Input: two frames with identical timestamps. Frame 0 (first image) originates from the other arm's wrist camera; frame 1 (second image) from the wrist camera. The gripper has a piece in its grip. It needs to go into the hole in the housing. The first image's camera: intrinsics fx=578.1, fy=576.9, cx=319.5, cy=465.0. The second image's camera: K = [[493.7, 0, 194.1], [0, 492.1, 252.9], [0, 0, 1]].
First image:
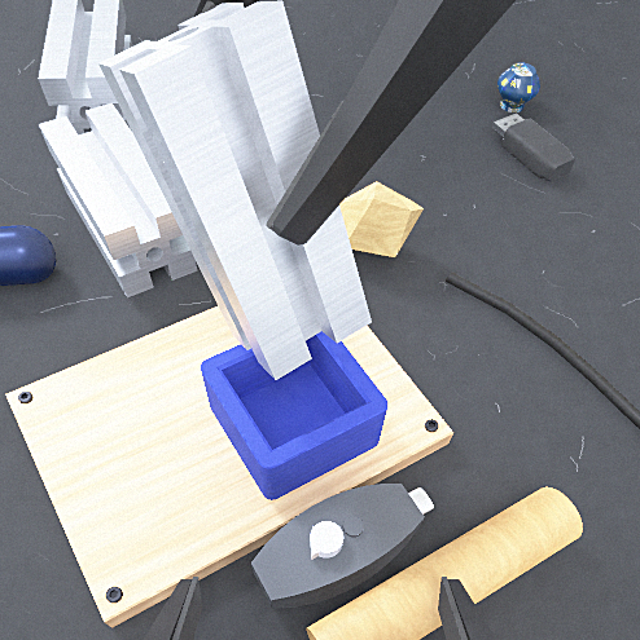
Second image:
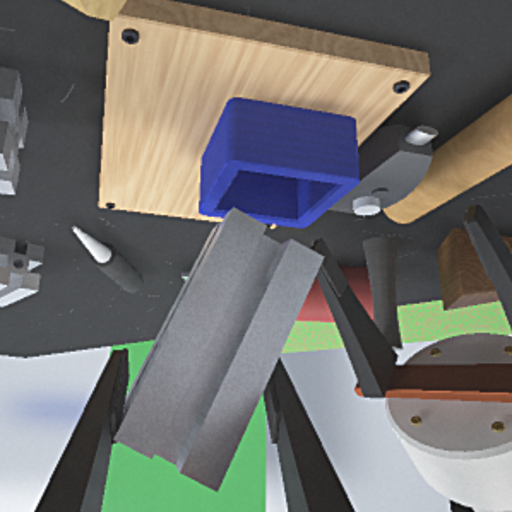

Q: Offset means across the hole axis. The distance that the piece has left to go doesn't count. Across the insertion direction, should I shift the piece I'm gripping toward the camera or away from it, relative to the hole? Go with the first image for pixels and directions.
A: I should shift it toward the camera.

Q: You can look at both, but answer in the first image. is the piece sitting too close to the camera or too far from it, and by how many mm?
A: too far from the camera, 6 mm

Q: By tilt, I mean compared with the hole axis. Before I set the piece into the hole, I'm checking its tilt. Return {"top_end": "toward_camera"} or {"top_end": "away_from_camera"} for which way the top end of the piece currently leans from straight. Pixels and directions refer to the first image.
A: {"top_end": "away_from_camera"}

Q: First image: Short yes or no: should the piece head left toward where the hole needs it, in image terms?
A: Yes

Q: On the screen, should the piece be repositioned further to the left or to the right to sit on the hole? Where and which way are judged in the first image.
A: It should be repositioned further to the left.

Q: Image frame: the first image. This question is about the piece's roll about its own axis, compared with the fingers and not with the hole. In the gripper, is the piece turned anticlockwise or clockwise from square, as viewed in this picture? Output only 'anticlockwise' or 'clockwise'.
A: clockwise

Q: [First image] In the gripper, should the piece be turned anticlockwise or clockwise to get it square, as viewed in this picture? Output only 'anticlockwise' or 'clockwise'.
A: anticlockwise

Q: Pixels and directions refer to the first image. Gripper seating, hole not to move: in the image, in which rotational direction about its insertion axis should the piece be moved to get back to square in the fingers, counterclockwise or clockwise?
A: Counterclockwise

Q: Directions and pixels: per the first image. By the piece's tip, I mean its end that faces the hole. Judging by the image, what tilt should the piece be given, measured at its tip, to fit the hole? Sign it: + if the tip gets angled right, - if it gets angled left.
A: -18°

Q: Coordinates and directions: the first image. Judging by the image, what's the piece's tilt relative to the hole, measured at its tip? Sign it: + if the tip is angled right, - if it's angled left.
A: 18°

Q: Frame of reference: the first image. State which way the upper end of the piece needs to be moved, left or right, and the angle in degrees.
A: Right, 18 degrees
